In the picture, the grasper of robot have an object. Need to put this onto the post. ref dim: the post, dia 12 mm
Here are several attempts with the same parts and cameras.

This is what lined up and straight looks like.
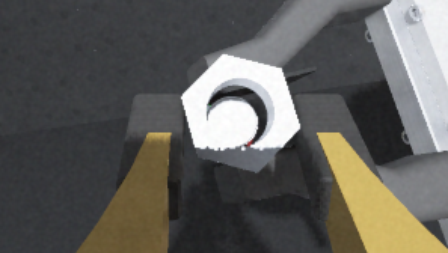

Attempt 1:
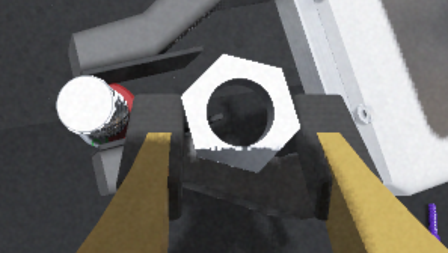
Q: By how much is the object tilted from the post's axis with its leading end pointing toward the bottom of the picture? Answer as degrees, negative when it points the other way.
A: 0.0

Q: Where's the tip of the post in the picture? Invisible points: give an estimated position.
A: (84, 103)

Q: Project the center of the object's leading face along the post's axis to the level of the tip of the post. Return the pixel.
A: (236, 116)

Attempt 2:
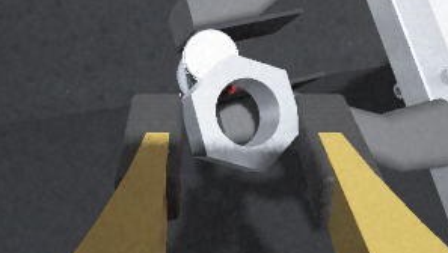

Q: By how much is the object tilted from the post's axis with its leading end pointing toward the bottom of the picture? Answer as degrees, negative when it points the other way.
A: 0.3

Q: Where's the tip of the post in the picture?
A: (210, 55)

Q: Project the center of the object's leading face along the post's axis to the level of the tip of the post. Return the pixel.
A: (229, 118)

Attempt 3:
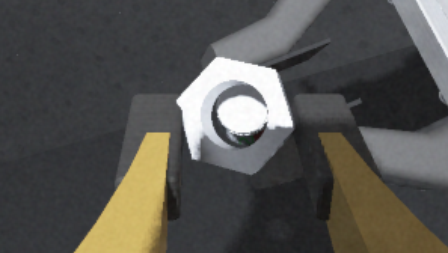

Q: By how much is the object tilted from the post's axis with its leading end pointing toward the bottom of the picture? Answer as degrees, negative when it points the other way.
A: -1.1

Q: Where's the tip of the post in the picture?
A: (242, 107)

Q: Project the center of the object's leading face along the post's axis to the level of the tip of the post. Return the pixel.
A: (244, 118)
